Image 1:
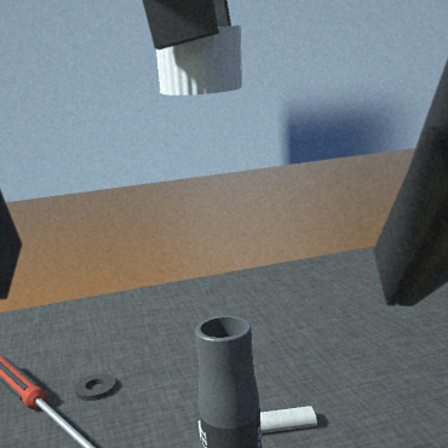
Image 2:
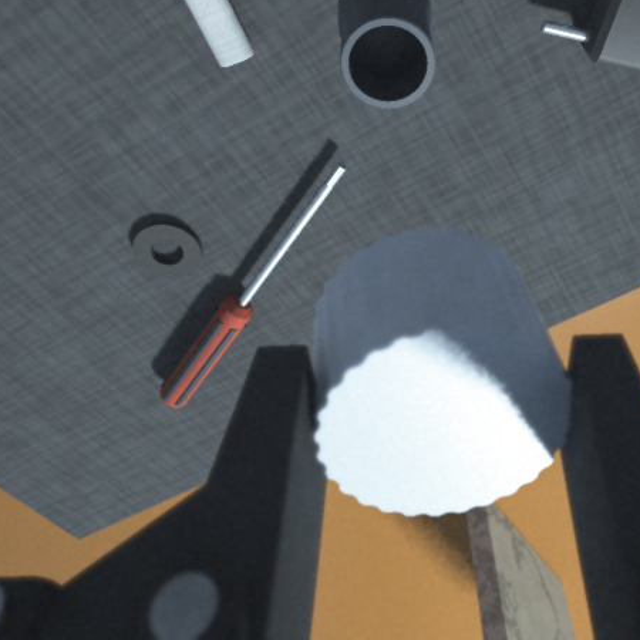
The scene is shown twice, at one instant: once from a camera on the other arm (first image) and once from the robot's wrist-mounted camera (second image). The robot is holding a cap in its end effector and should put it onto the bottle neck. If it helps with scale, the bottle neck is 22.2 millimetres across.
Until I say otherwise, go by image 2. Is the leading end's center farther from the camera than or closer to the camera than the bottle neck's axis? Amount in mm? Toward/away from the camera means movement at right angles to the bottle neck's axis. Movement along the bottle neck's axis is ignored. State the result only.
0.7 mm farther
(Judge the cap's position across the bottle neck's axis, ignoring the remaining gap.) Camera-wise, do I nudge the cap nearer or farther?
nearer
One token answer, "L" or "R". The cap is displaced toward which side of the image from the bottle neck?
R
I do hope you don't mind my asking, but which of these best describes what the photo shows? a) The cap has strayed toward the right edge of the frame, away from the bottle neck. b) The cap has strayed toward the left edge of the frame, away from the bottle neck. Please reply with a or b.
a
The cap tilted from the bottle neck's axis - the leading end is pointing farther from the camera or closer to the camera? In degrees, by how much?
2° farther
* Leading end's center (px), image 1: [201, 89]
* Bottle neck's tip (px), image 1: [223, 327]
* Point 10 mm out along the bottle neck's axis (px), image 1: [221, 304]
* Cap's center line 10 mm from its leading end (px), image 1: [199, 55]
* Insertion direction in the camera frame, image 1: [0.08, 0.92, 0.39]
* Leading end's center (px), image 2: [423, 319]
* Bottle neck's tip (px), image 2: [388, 64]
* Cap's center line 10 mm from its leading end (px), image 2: [436, 376]
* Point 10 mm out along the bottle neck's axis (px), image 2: [389, 80]
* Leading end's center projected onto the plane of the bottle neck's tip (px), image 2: [397, 66]
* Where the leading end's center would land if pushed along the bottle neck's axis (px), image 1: [220, 329]
